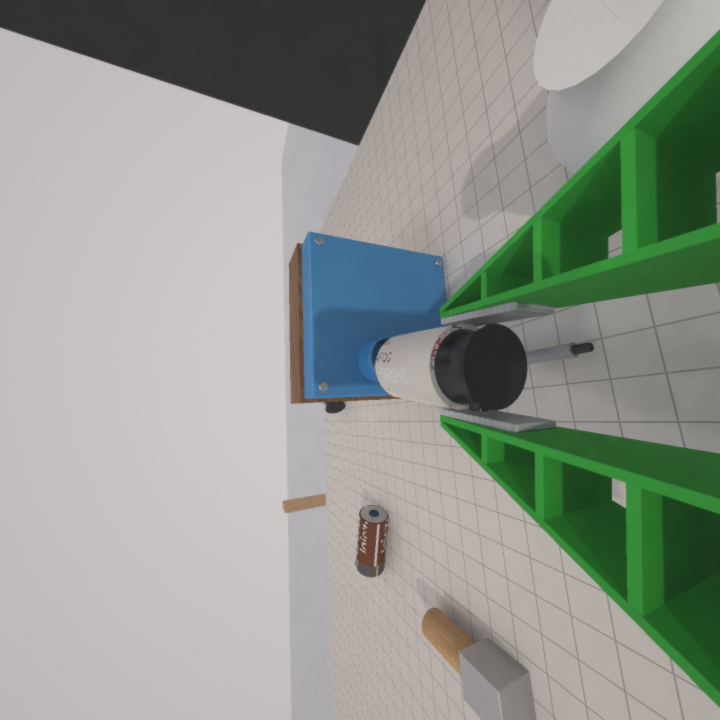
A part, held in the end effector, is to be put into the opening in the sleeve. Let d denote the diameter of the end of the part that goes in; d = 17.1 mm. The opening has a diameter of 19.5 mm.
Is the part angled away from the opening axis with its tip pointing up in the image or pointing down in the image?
Up
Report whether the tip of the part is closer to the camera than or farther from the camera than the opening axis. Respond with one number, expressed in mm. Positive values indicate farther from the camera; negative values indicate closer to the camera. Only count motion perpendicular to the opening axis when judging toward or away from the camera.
-2.2
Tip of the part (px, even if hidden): (389, 366)
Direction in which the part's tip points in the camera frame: [-0.39, 0.02, 0.92]
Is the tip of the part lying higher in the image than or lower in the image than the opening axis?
Lower
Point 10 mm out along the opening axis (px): (400, 354)
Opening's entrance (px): (389, 357)
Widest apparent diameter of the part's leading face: 33 px
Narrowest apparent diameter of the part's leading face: 29 px
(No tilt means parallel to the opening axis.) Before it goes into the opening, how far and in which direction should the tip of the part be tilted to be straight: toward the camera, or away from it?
3° toward the camera
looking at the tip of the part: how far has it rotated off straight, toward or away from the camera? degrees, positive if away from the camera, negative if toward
+3°
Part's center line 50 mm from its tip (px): (461, 366)
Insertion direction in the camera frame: [-0.40, 0.15, 0.91]
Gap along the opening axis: 1.2 mm
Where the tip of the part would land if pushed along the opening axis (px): (388, 366)
